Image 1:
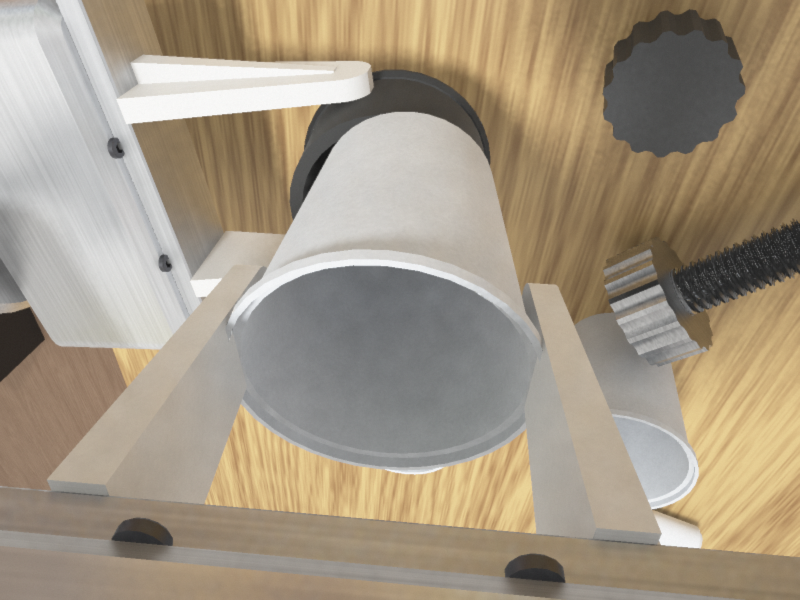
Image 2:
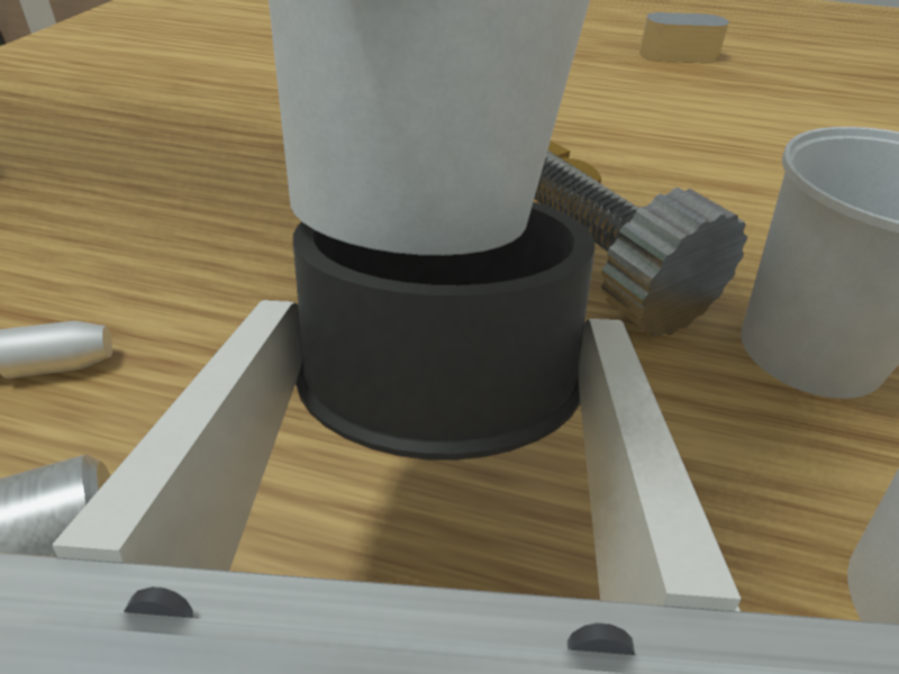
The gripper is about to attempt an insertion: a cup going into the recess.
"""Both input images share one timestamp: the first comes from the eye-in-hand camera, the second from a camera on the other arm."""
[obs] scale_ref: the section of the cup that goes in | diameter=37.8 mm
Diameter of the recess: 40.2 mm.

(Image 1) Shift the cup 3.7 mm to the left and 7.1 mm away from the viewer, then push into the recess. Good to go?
Not yet. Swing the cup's rear end 5 deg toward the viewer, pivoting on its leading end. Then make that move, and push it straight in.
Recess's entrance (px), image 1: (388, 211)
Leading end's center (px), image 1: (407, 191)
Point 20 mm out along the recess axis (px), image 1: (379, 260)
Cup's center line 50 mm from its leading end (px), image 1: (384, 363)
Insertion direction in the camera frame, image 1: [0.08, -0.62, 0.78]
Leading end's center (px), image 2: (410, 206)
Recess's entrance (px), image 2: (444, 232)
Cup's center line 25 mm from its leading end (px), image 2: (424, 40)
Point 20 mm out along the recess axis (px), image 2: (447, 97)
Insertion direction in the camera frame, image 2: [-0.02, 0.88, 0.47]
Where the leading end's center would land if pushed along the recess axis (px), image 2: (410, 219)
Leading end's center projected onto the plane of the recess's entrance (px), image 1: (408, 186)

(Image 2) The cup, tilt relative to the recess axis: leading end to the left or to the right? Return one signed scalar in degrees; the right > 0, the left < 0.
-5

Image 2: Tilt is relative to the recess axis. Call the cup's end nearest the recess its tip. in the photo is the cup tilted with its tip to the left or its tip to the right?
left

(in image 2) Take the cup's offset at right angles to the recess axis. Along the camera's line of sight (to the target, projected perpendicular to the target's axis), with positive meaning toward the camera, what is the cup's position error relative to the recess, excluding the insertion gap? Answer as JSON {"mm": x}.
{"mm": -5.9}
